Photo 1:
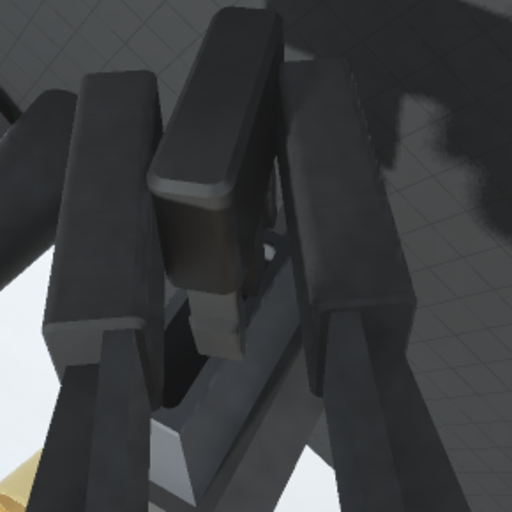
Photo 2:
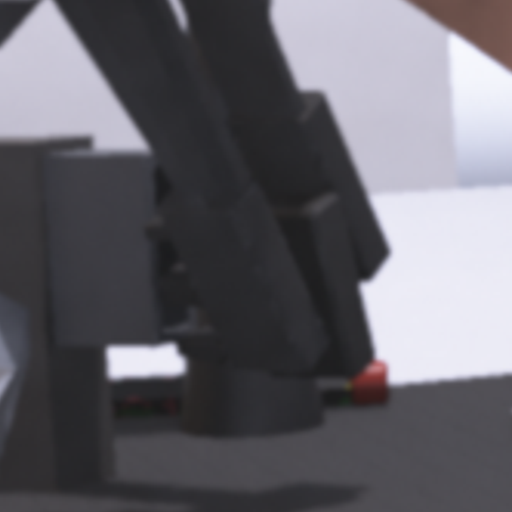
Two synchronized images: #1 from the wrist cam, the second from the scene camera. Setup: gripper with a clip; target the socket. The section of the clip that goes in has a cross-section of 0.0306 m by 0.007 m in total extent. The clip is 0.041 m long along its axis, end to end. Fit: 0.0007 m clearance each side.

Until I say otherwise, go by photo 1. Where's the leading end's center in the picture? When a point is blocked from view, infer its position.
(240, 279)
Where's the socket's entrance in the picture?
(208, 311)
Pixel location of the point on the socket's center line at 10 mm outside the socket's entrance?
(202, 273)
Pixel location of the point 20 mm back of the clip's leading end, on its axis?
(232, 196)
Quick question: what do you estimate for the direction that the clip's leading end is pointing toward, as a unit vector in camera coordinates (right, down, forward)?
[0.04, 0.74, 0.67]
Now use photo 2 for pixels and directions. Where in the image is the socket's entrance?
(171, 247)
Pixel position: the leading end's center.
(170, 285)
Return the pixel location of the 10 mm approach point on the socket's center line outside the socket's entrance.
(212, 247)
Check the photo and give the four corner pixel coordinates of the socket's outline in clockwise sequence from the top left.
(152, 165), (179, 161), (189, 328), (163, 333)
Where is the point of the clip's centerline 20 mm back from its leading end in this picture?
(254, 286)
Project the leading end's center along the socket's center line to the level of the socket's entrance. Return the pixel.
(167, 285)
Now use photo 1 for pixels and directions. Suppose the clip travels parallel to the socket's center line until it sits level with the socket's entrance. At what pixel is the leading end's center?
(240, 281)
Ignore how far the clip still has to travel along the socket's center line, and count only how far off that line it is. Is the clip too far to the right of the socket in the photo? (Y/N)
Y
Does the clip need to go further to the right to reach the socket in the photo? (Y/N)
N
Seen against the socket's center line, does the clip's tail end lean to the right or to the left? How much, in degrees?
0 degrees
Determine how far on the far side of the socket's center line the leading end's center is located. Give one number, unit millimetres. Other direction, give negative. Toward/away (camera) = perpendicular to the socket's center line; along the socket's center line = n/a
4.6
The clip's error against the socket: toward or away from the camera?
Away
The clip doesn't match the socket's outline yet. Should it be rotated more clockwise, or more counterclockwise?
It should be rotated more clockwise.
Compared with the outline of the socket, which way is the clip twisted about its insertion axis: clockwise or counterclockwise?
It's twisted counterclockwise.
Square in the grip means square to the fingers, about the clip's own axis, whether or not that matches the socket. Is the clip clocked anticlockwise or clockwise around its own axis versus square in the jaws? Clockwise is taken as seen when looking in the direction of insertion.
Clockwise
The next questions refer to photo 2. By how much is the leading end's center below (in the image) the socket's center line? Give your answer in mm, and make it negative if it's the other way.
7.2
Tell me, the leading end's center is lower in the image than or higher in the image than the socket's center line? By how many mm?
7.2 mm lower
